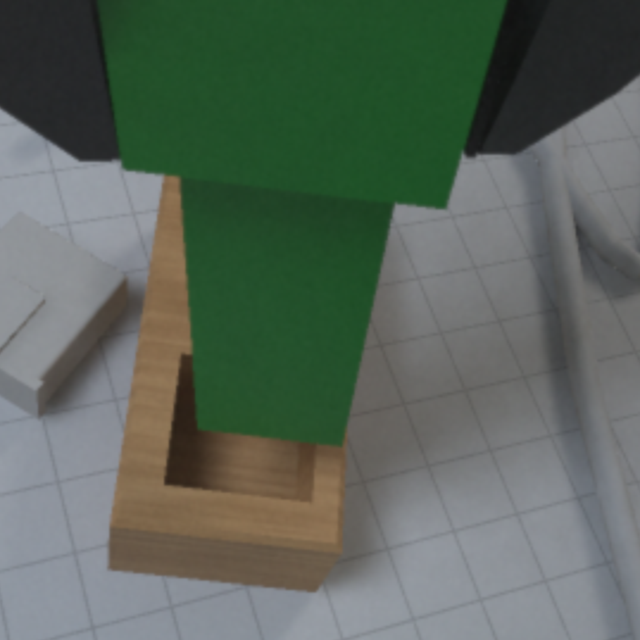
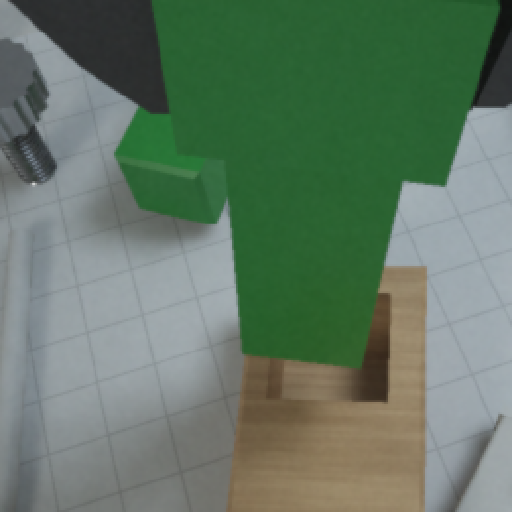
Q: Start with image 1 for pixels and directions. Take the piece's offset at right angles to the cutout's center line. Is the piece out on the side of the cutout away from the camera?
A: Yes

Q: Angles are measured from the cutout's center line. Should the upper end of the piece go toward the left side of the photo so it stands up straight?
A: No

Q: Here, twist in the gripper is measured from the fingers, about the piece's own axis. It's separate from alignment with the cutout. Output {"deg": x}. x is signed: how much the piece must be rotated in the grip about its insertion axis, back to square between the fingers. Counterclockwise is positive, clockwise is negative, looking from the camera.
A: {"deg": 10.3}

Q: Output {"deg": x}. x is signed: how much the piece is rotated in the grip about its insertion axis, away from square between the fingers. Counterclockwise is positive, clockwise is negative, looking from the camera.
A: {"deg": -10.3}

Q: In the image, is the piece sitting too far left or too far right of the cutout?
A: Right

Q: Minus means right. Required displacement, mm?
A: 3 mm

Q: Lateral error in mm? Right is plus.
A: 3 mm

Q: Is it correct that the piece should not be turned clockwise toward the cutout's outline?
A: Yes

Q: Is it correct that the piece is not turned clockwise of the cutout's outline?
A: No
